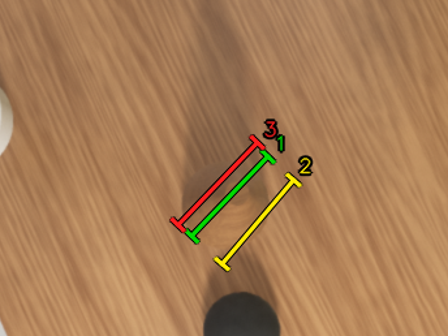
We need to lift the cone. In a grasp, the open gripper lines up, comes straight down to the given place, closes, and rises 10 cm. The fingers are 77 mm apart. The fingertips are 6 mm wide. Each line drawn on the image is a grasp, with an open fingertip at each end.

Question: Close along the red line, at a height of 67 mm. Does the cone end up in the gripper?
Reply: No
